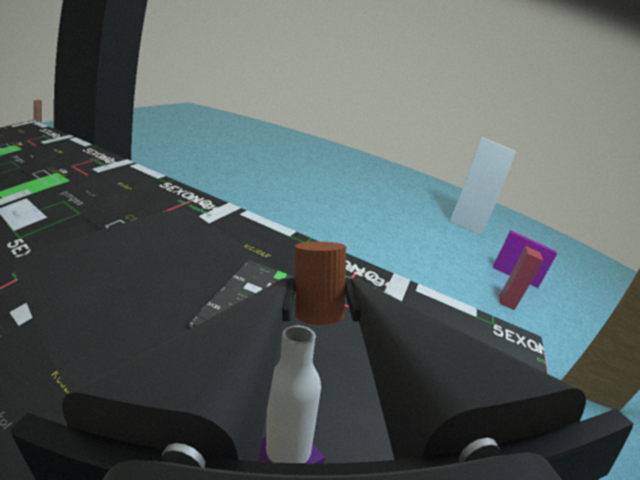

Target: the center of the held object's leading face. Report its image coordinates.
[319, 315]
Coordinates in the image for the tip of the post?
[298, 334]
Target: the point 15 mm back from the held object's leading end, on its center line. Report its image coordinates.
[320, 279]
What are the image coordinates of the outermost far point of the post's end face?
[300, 325]
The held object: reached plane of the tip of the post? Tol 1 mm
no
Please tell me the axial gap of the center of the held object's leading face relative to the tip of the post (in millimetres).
10.5
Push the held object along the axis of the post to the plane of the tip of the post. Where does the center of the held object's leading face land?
[317, 337]
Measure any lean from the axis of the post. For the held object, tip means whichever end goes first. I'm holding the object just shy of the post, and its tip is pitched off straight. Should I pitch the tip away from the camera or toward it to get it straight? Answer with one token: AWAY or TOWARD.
AWAY
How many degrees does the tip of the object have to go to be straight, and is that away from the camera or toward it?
9°, away from the camera
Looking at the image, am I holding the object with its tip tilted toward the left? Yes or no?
No
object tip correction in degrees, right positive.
-6
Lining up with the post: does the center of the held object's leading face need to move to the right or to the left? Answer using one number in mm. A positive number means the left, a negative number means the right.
7.6
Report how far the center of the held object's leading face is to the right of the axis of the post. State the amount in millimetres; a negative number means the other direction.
7.6
